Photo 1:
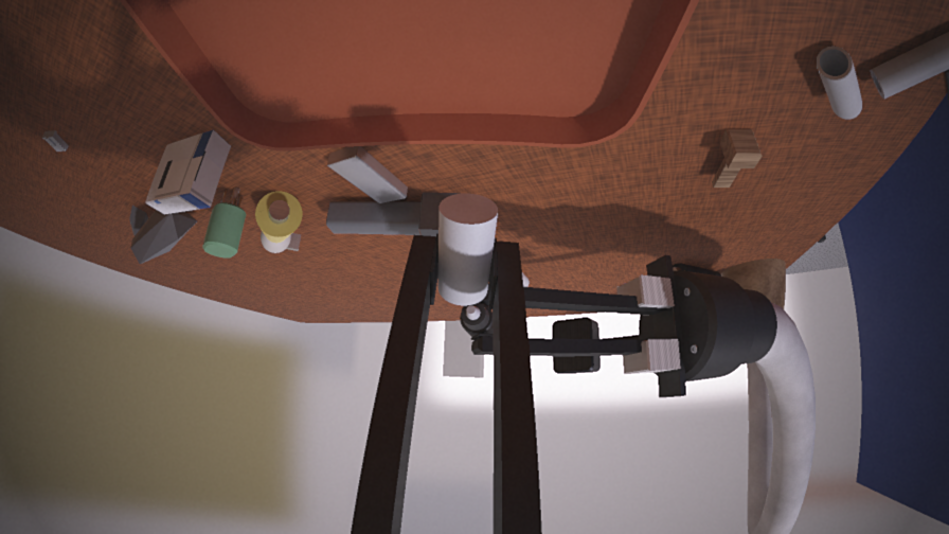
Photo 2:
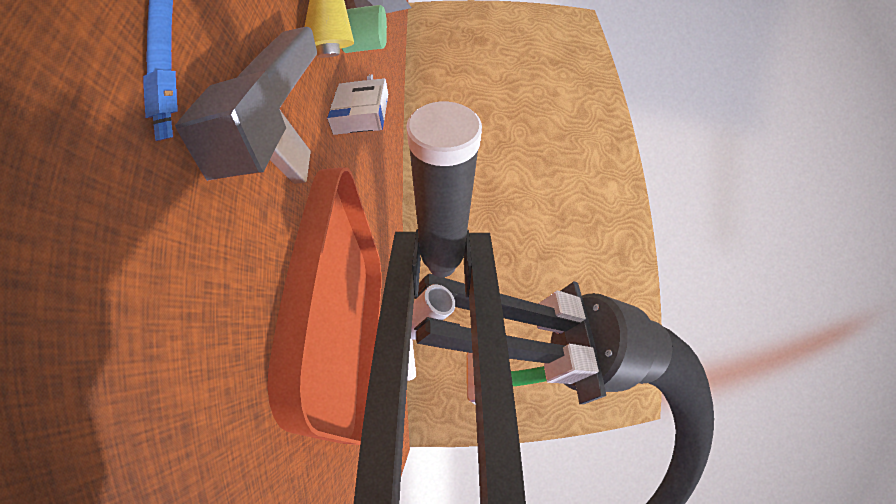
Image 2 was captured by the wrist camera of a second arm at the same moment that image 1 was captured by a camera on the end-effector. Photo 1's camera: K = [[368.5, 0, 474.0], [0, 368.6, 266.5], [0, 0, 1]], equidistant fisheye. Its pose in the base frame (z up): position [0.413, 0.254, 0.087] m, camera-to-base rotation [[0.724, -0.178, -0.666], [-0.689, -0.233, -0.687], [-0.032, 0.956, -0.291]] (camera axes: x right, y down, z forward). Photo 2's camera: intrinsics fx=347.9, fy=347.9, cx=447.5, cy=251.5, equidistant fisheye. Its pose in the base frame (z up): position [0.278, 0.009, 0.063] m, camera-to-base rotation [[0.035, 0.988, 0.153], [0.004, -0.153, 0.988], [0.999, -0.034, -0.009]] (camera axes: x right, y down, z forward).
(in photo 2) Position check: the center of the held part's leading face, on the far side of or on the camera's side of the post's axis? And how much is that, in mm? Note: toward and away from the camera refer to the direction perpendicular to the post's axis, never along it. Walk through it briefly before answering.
Photo 2: leading end at [440, 299], post at [442, 271]
Photo 1: leading end at [462, 288], post at [471, 309]
Let g be the gap along the axis, d the offset away from photo 2's camera, and s the offset to the right in photo 2
s ≈ -0.5 mm
In photo 2 it looks 13.6 mm out along the axis: 0.4 g - 0.92 d = 13.6
In photo 1 it looks 7.6 mm out along the axis: 0.27 g + 0.53 d - 0.8 s = 7.6
Solving: g = 30.0 mm, d = -1.7 mm
Final answer: camera's side, 1.7 mm

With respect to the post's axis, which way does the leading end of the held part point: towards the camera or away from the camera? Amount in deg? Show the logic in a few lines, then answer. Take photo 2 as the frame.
Leading end at [440, 299]
30 mm back along its center line: [413, 324]
If it were straight, that would be at [440, 316]
The difference has a component of 9.9 px towards the camera
At about 1.74 px/mm, that's 9.9 / 1.74 = 5.7 mm
Its rear end leans asin(5.7 / 30) = 11° that way, so its leading end points away from the camera
Final answer: away, 11 degrees

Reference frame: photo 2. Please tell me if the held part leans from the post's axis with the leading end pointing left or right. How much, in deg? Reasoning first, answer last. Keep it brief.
Leading end at [440, 299]
30 mm back along its center line: [413, 324]
If it were straight, that would be at [440, 316]
The difference has a component of 27.0 px left
At about 1.82 px/mm, that's 27.0 / 1.82 = 14.8 mm
Its rear end leans asin(14.8 / 30) = 30° that way, so its leading end points right
Final answer: right, 30 degrees
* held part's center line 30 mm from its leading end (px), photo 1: [468, 212]
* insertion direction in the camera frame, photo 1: [0.14, 0.33, 0.93]
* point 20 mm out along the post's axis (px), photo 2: [441, 288]
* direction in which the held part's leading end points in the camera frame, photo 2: [0.51, -0.54, -0.67]
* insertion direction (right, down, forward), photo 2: [0.02, -0.45, -0.89]
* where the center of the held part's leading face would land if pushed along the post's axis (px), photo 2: [440, 275]
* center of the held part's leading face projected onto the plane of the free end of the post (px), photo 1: [475, 308]
